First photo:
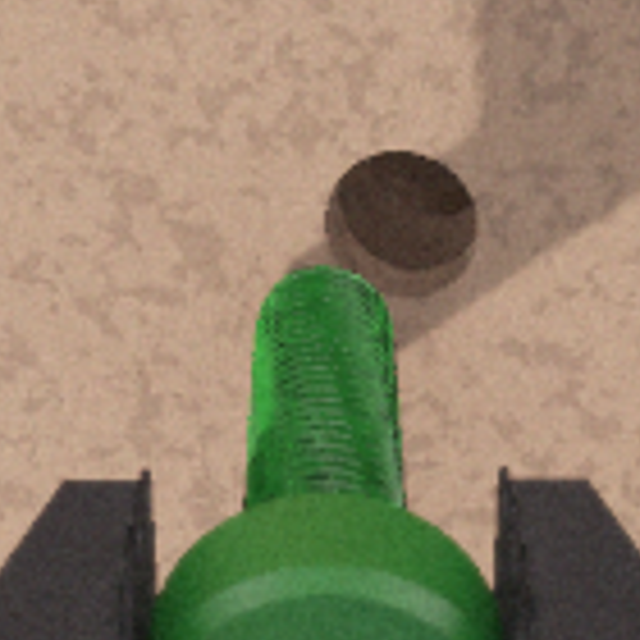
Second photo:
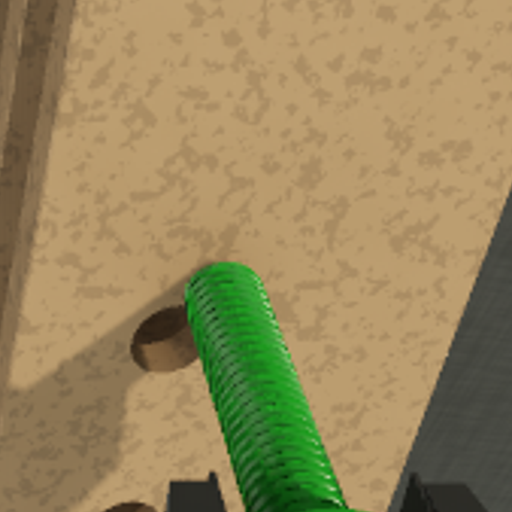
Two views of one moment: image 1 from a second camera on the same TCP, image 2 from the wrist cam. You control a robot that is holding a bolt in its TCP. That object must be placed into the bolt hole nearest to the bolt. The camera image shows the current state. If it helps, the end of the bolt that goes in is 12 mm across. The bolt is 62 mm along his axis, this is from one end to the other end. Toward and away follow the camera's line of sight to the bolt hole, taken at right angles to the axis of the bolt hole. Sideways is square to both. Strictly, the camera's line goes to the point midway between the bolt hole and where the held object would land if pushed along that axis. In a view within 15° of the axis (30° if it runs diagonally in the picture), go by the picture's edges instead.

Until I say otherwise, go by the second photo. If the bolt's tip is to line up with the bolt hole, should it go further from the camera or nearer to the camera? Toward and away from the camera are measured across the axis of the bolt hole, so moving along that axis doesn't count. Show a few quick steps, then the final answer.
The second photo: tip at [222, 292], bolt hole at [171, 339]
The first photo: tip at [323, 328], bolt hole at [401, 226]
Let g be the gap along the axis, d the offset away from the second photo's camera, and s the offset to the right in the second photo
s ≈ 10.1 mm
In the second photo it looks -2.6 mm out along the axis: 0.71 g + 0.7 d - 0.02 s = -2.6
In the first photo it looks 10.4 mm out along the axis: 0.38 g - 0.57 d + 0.73 s = 10.4
Solving: g = 1.1 mm, d = -4.6 mm
So: Further
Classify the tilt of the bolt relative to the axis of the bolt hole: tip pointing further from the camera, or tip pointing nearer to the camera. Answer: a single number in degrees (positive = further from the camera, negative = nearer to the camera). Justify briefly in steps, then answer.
Tip at [222, 292]
30 mm back along its center line: [271, 438]
If it were straight, that would be at [313, 435]
The difference has a component of 14.4 px nearer to the camera
At about 5.25 px/mm, that's 14.4 / 5.25 = 2.7 mm
Its tail end leans asin(2.7 / 30) = 5° that way, so its tip points further from the camera
So: +5
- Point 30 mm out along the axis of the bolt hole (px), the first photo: [337, 375]
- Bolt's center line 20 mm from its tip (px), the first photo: [324, 430]
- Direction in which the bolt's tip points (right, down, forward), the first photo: [0.00, -0.53, 0.85]
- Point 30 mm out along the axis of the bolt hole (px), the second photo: [253, 487]
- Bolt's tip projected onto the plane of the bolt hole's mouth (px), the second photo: [219, 287]
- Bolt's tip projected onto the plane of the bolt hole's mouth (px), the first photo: [326, 323]
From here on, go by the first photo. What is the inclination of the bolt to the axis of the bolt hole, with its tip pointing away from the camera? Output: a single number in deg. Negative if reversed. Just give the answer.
+4
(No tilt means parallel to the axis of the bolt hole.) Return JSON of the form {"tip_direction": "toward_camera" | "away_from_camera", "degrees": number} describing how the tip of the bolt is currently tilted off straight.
{"tip_direction": "away_from_camera", "degrees": 4}
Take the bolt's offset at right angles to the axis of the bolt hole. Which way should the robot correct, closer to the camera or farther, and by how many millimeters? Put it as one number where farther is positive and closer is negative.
-10.8 mm
